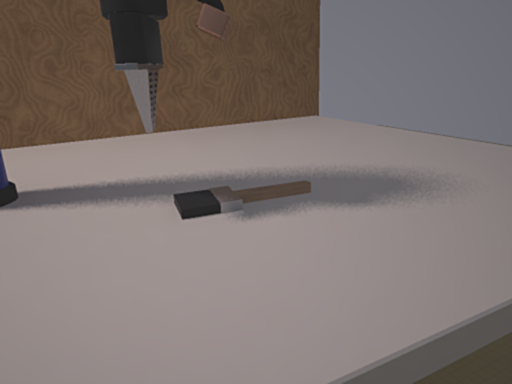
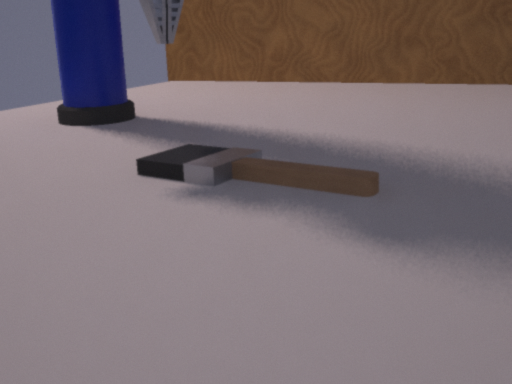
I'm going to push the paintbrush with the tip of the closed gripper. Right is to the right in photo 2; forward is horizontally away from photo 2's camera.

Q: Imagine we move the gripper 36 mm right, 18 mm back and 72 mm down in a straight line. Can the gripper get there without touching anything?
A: Yes
